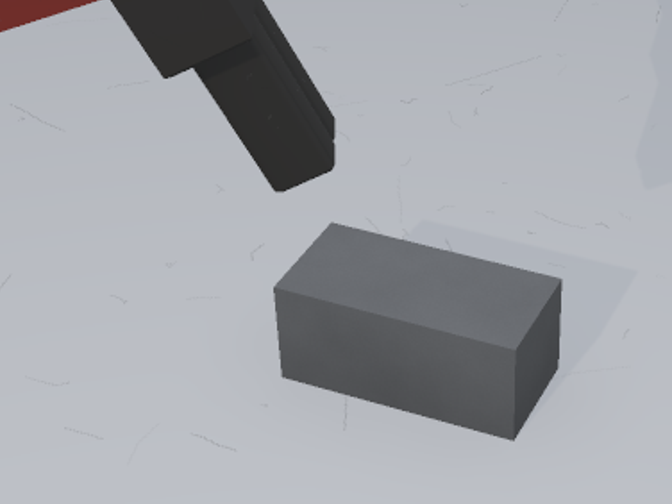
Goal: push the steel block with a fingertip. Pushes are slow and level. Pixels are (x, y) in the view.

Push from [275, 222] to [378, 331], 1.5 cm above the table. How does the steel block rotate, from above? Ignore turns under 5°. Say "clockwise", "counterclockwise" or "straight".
counterclockwise
